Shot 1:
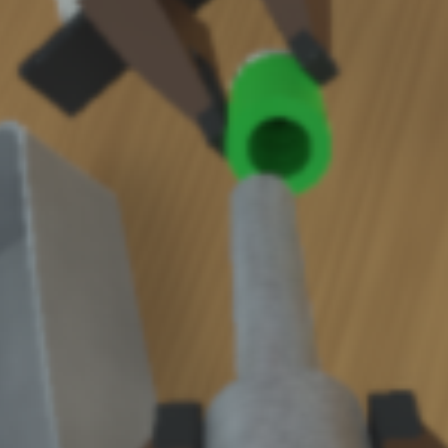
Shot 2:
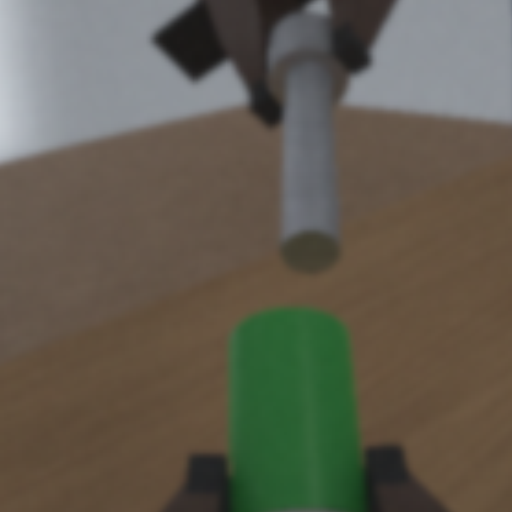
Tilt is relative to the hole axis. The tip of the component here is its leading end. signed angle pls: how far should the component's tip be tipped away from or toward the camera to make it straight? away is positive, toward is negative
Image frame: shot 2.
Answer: +6°

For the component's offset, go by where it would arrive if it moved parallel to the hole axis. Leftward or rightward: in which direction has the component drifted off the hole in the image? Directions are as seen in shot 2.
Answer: Rightward

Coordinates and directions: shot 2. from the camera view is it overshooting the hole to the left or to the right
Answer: to the right

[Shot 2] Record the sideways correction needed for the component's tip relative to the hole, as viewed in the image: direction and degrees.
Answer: Right, 2°
